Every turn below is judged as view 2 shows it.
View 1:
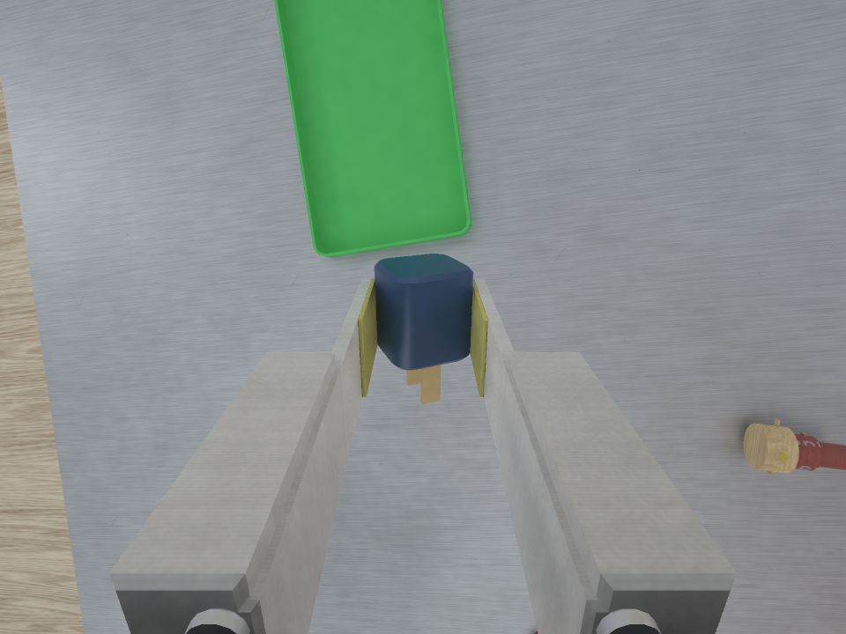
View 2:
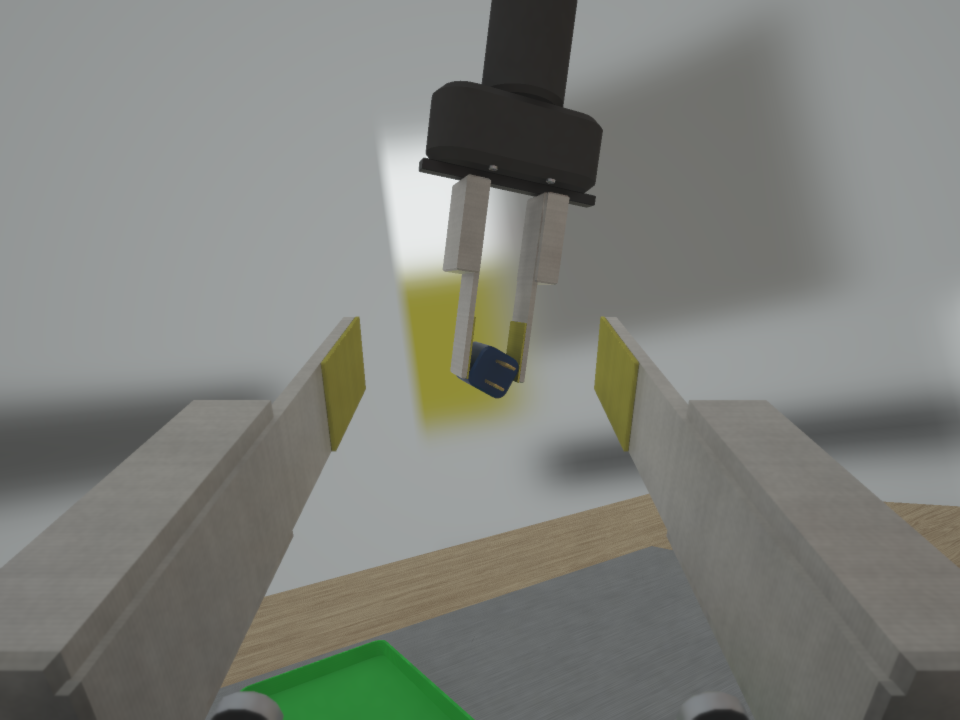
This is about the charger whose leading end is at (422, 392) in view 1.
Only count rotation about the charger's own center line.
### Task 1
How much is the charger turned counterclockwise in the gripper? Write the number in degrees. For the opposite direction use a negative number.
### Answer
-23
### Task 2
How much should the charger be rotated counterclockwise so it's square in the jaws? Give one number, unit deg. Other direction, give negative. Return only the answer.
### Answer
23
